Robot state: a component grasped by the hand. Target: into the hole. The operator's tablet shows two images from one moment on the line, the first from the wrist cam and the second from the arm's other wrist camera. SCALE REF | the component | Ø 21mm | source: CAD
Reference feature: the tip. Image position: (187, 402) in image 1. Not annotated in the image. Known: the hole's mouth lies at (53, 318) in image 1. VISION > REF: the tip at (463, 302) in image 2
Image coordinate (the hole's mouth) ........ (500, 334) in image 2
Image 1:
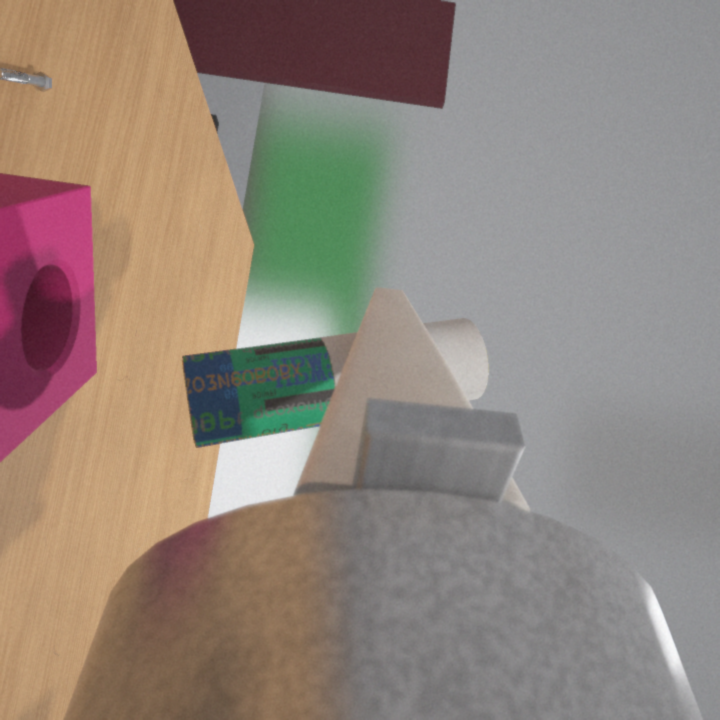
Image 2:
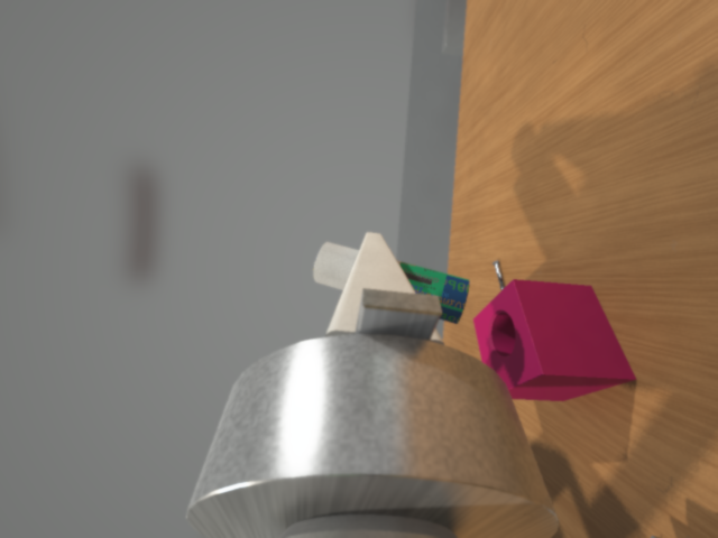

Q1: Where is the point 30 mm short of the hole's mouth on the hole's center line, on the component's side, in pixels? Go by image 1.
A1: (201, 338)

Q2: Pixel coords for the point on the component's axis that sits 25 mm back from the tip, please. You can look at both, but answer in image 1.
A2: (297, 385)

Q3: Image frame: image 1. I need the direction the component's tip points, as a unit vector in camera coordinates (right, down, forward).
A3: [-0.95, 0.14, -0.27]

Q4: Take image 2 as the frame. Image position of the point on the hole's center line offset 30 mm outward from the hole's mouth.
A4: (442, 330)

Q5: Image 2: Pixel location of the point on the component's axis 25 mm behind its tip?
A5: (409, 286)

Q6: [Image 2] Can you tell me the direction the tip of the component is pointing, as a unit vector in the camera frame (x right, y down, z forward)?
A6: [0.94, 0.26, -0.23]

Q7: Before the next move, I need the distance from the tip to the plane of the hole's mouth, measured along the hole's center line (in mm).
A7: 25.9

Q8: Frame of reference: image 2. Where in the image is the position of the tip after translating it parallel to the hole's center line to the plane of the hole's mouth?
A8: (517, 306)

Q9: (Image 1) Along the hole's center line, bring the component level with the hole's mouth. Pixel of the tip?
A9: (72, 386)

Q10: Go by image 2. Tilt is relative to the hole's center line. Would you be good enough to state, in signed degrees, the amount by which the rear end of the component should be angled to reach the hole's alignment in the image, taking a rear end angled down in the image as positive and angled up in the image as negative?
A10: +13°

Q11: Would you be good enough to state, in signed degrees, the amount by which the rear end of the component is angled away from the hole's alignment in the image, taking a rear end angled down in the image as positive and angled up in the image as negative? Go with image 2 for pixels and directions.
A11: -13°

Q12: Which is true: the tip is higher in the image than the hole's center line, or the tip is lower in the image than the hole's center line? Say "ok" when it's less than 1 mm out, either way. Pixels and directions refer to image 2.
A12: higher

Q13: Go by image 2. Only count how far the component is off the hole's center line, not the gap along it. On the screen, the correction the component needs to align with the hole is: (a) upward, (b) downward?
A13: (b) downward

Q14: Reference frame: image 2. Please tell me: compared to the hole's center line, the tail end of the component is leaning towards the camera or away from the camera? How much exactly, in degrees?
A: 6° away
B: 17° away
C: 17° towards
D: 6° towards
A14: B

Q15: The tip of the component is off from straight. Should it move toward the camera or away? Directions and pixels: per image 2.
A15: away

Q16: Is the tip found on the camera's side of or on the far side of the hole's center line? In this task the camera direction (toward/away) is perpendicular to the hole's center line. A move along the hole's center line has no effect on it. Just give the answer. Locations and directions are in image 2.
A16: camera's side

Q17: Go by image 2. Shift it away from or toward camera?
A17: Away

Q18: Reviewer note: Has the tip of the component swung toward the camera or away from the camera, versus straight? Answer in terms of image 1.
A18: The tip has swung 14° toward the camera.

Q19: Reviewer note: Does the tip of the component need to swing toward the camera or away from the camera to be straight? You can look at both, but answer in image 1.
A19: The tip needs to swing 14° away from the camera.

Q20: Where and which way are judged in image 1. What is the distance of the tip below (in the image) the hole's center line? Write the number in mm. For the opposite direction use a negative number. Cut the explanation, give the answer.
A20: 13.8

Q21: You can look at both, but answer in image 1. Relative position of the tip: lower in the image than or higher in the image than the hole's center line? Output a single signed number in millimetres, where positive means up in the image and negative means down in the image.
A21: -13.8
